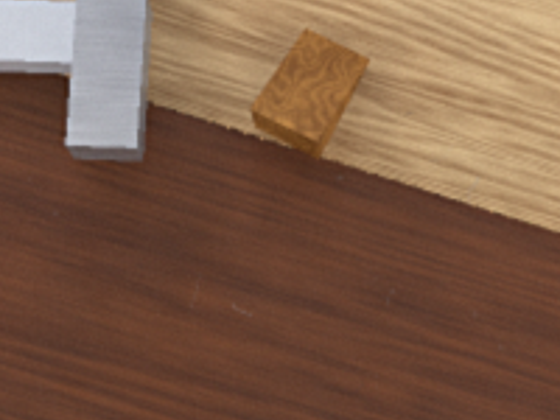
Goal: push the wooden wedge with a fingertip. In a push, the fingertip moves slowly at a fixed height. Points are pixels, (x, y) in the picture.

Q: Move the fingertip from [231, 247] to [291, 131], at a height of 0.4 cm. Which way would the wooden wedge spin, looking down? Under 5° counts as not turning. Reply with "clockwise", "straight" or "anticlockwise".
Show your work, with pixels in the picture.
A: In the picture, it goes mostly up.
The center of mass is at [304, 101]. Projected to the push's height, it's at [305, 105].
The push's line passes through the center of mass.
Pushing up, through the center of mass, slides it with almost no turn.
Answer: straight
